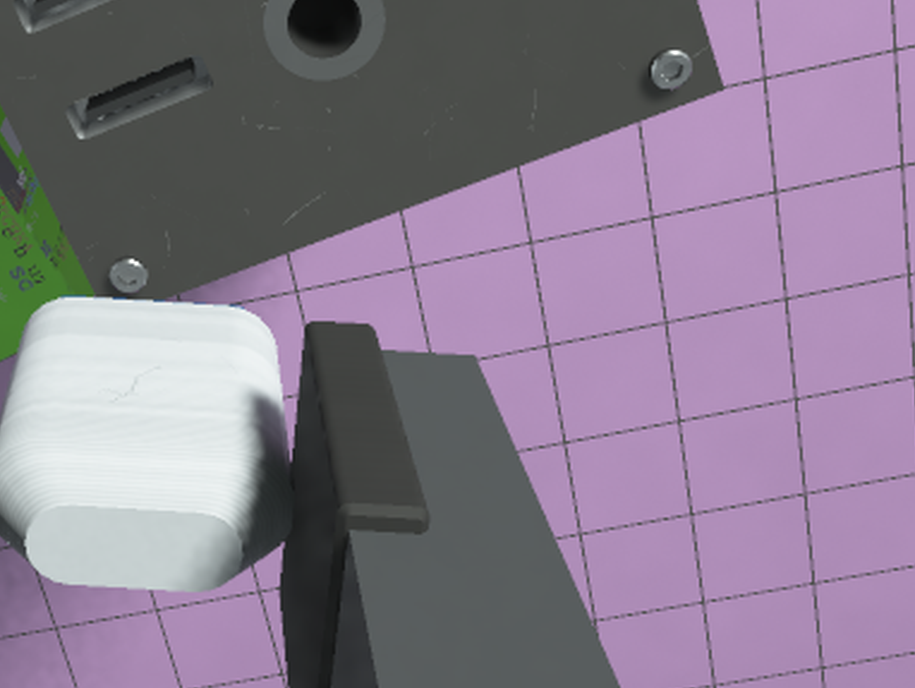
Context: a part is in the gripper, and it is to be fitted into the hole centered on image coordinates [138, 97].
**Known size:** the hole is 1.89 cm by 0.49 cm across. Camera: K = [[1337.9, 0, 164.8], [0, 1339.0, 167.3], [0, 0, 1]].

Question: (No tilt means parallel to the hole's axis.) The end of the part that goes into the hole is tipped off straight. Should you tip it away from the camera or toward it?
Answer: toward

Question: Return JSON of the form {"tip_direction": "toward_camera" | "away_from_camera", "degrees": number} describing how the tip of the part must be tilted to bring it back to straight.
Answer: {"tip_direction": "toward_camera", "degrees": 3}

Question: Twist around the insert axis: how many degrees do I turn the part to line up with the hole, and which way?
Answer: 27°, counterclockwise

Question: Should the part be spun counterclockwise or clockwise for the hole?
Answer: Counterclockwise

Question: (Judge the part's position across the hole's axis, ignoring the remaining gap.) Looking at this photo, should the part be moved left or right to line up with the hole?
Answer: It should be moved left.

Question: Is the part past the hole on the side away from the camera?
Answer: Yes

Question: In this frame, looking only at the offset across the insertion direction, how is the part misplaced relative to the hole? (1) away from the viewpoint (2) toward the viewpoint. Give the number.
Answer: 1
